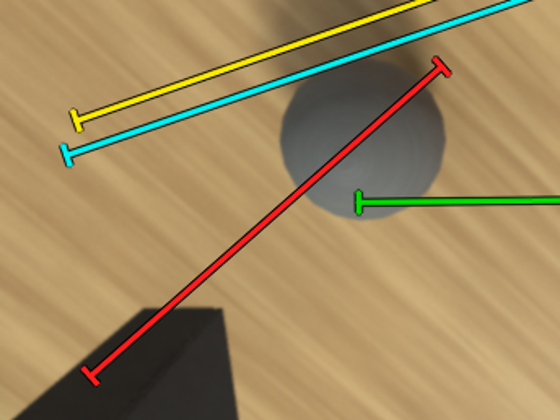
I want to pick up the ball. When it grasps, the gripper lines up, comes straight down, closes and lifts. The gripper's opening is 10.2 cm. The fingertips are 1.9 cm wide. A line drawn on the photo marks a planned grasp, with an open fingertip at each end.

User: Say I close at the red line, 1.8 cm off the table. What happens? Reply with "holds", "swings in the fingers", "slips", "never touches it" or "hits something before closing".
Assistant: holds
